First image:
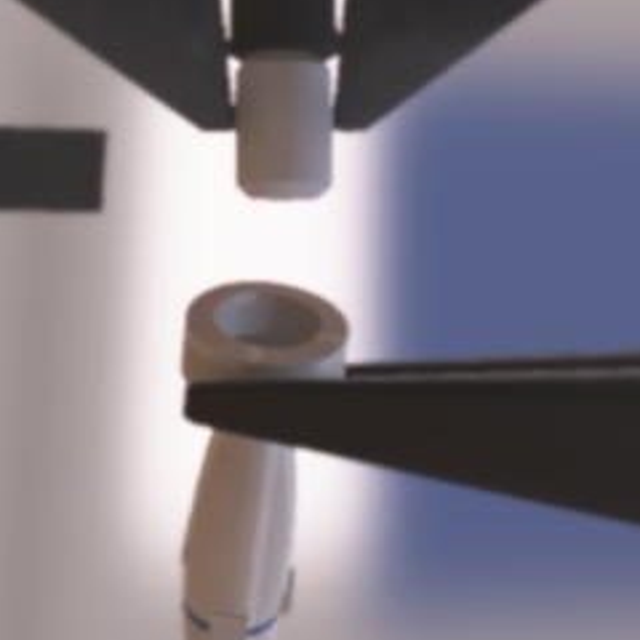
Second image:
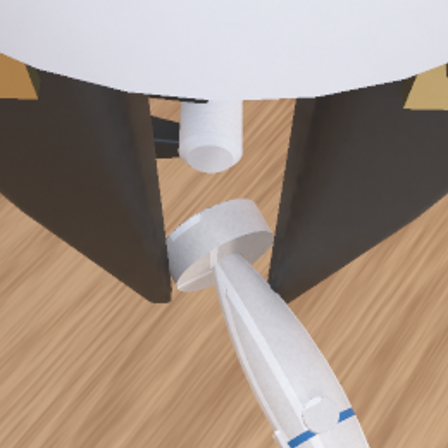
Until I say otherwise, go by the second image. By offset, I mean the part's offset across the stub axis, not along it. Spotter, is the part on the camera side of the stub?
No
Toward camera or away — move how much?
2.5 mm toward the camera.
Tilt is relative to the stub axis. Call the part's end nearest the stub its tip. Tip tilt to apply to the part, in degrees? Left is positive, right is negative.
-29°
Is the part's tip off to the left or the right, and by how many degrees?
The left, 29°
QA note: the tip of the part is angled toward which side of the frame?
Left
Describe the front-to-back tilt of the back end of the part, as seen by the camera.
Leaning away from the camera
